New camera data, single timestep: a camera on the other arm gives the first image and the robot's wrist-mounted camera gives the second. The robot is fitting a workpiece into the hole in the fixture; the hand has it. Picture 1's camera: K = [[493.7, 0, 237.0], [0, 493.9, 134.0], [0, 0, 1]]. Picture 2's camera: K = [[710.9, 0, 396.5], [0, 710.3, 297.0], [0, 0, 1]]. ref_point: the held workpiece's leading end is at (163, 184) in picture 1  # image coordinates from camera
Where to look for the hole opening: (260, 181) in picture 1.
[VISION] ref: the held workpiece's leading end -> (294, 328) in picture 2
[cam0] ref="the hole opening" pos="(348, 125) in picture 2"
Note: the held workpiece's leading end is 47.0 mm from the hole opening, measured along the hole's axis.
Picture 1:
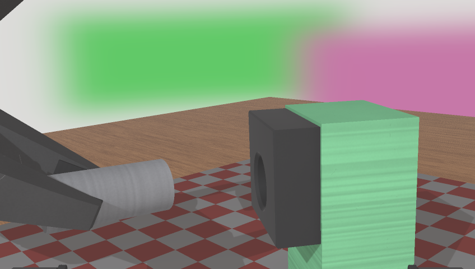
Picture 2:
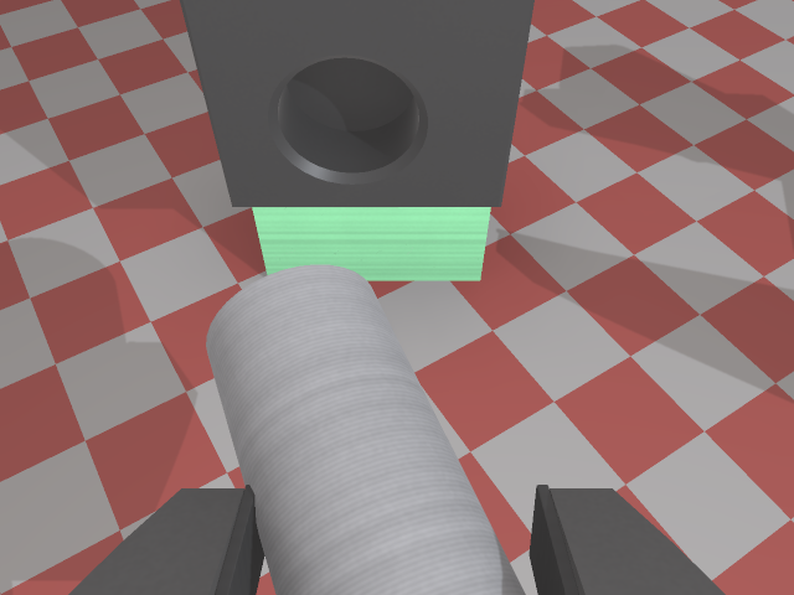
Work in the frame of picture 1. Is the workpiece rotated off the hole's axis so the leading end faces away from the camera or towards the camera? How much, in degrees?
away, 22 deg
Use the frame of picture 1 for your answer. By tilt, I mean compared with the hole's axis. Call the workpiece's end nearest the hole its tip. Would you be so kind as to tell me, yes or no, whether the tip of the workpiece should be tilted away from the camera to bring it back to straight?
No
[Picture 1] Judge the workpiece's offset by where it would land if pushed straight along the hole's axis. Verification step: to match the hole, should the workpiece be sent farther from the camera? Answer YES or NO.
NO
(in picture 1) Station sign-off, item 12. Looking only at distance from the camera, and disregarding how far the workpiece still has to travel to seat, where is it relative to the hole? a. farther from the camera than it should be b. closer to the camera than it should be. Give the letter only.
a
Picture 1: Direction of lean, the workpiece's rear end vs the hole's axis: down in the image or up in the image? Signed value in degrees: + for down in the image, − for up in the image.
5
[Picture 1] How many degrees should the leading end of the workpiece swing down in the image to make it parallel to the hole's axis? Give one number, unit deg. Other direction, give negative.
5
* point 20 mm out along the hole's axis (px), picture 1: (219, 184)
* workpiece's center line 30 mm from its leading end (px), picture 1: (103, 194)
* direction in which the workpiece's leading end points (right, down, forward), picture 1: [0.85, -0.11, 0.51]
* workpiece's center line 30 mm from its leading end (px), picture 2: (367, 514)
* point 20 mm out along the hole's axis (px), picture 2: (343, 201)
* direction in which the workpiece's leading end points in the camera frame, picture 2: [-0.37, -0.71, 0.59]
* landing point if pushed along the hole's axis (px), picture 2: (317, 120)
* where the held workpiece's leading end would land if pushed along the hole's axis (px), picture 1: (257, 176)
